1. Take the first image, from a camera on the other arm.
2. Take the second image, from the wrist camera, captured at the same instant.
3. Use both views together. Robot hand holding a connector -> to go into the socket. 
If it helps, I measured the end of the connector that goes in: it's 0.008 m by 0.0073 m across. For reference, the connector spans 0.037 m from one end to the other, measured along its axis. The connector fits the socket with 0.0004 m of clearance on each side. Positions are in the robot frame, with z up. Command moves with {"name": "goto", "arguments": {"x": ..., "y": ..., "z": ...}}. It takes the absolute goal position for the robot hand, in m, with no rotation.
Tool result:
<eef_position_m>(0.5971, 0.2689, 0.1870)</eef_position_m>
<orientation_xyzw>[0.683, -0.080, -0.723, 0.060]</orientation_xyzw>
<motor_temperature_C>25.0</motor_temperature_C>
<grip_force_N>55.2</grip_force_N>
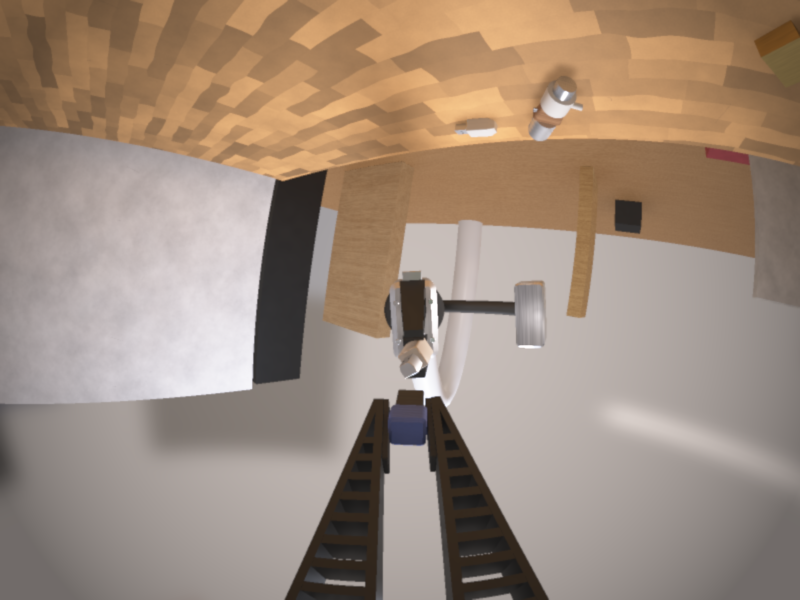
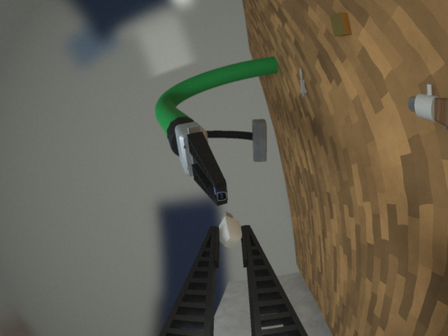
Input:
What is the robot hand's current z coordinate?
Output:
0.1870
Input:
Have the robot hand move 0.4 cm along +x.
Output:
{"name": "goto", "arguments": {"x": 0.6011, "y": 0.2689, "z": 0.1870}}
